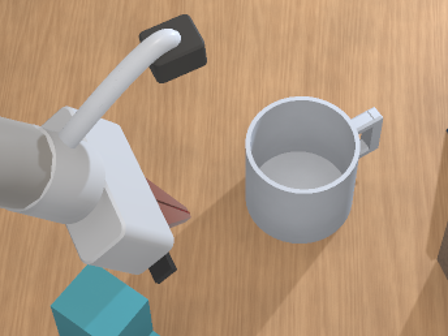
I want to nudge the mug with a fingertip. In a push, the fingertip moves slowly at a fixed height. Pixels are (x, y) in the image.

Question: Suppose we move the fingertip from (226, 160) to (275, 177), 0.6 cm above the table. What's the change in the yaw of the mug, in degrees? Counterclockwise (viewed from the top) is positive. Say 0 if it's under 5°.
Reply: 0
